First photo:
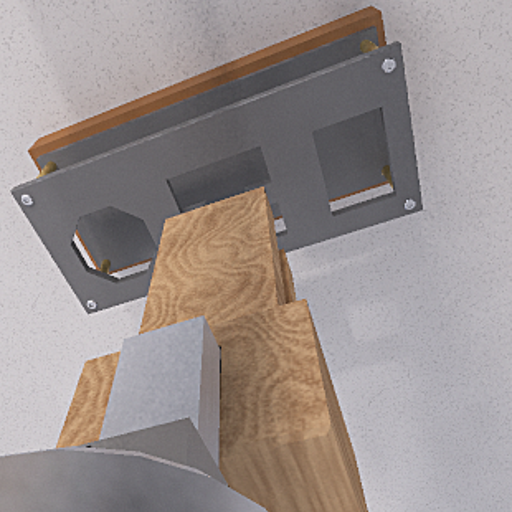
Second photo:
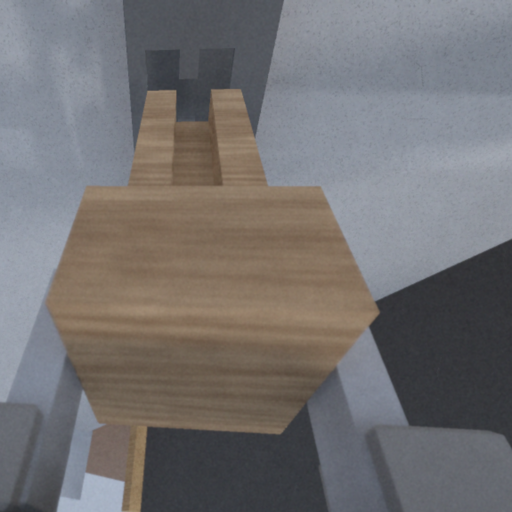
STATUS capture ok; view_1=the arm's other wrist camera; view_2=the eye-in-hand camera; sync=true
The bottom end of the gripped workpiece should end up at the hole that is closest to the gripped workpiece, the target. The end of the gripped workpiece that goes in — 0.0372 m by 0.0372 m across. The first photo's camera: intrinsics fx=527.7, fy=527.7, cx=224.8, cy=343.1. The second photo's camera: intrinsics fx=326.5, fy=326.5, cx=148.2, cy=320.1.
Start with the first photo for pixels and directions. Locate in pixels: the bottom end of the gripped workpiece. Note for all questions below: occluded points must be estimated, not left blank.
x=231, y=246

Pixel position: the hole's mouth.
x=228, y=208

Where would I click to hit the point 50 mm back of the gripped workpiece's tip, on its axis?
x=230, y=323

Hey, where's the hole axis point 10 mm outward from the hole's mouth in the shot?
x=229, y=217

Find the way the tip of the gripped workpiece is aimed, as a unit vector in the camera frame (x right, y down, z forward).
[0.01, -0.62, 0.79]

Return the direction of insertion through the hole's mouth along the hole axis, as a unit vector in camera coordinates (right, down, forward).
[0.00, -0.62, 0.79]

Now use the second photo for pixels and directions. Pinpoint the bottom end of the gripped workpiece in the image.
x=190, y=137

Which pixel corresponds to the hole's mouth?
x=187, y=100

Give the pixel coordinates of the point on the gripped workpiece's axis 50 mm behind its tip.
x=191, y=199

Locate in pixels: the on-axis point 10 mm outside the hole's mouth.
x=187, y=107

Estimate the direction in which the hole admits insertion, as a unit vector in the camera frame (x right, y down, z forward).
[0.08, -0.79, 0.60]

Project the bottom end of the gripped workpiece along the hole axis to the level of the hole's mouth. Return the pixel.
x=190, y=102

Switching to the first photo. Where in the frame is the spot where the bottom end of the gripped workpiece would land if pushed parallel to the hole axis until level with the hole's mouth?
x=230, y=203

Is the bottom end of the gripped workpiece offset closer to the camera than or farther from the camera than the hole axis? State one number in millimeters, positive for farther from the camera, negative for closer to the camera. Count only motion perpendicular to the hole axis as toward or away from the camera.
-2.1

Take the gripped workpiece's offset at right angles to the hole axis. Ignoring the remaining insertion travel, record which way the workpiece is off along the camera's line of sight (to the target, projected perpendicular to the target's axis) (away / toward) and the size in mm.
Toward, 2.1 mm

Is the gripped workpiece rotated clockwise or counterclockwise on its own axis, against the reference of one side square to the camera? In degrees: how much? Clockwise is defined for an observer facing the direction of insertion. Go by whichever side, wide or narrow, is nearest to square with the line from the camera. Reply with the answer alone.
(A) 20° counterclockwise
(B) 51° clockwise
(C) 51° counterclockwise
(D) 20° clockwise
A

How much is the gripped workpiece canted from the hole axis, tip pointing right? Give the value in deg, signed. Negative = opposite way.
1

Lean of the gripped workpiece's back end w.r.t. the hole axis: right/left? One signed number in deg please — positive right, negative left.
-1

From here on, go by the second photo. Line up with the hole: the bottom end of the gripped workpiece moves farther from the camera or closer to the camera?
Closer

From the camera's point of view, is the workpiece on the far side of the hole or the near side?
The far side
